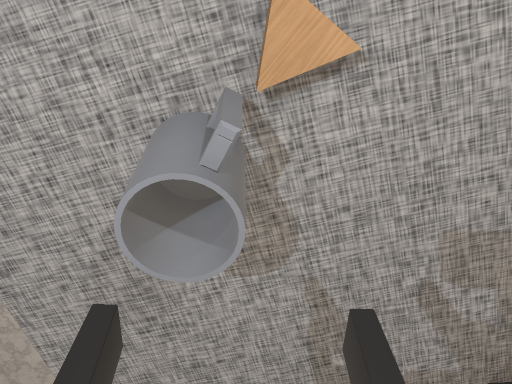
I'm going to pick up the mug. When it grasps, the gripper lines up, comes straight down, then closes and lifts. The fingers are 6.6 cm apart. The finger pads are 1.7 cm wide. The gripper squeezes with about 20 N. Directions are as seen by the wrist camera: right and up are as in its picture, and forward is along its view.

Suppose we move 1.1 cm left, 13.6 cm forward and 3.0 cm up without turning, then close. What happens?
It's held firmly, and lifts cleanly.

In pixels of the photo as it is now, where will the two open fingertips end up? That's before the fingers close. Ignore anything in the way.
(170, 207) and (282, 210)

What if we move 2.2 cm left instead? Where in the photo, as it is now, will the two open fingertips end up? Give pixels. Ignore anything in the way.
(43, 326) and (270, 330)

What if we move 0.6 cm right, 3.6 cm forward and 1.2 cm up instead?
(165, 266) and (343, 270)
